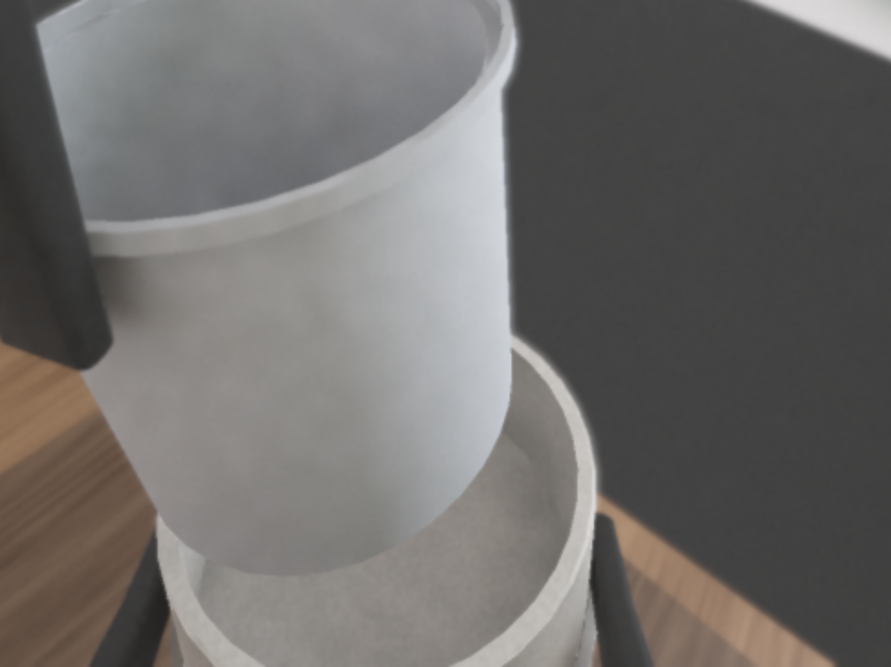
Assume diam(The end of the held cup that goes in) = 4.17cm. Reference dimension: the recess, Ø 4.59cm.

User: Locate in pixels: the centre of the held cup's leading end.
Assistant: (330, 380)

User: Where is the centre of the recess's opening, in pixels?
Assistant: (381, 457)

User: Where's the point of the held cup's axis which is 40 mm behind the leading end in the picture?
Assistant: (254, 85)

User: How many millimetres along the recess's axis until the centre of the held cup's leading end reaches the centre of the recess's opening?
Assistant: 10 mm

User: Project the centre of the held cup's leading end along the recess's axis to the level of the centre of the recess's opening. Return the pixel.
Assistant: (336, 441)

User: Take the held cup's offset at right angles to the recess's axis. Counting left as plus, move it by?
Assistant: -5 mm

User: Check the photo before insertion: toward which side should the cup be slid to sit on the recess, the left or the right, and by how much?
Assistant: The right, 5 mm

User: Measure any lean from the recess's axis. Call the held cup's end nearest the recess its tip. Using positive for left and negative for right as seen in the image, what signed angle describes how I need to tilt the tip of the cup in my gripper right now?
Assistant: 6°

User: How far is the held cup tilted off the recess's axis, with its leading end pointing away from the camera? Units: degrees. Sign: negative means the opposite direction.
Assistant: 1

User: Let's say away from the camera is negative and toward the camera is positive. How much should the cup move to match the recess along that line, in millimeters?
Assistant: +3 mm

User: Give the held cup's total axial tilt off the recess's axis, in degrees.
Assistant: 6°
